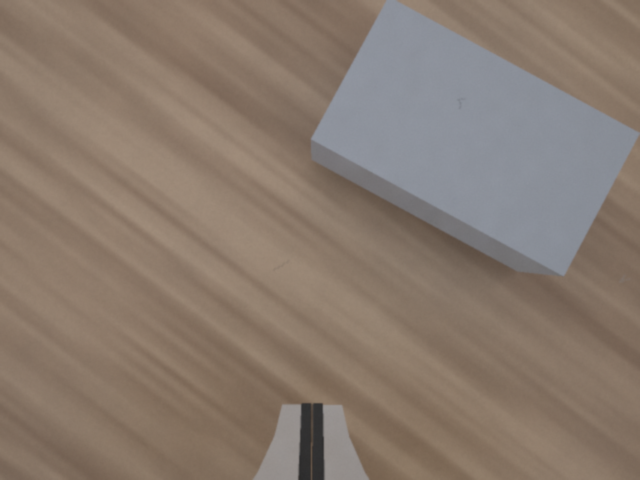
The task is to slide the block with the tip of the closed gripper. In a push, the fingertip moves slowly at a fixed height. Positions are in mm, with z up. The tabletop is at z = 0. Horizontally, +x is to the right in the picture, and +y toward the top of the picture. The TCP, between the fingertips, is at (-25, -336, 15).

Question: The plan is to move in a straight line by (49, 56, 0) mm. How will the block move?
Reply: It slides, and turns counterclockwise by about 50° (seen from above).

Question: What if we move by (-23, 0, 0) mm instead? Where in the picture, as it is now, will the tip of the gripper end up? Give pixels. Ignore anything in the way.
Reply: (193, 434)

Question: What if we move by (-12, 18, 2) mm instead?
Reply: (250, 341)

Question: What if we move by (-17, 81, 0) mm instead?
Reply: (225, 13)

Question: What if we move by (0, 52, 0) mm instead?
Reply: (311, 163)

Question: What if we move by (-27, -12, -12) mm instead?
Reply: (183, 473)
